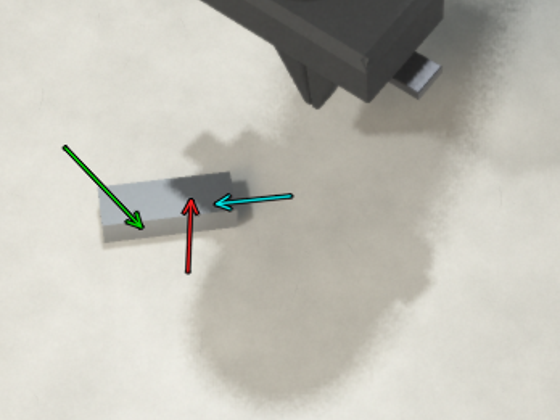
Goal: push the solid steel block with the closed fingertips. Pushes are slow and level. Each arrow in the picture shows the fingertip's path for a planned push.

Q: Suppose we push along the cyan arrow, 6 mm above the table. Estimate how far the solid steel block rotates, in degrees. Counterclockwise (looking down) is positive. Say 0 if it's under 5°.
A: 0
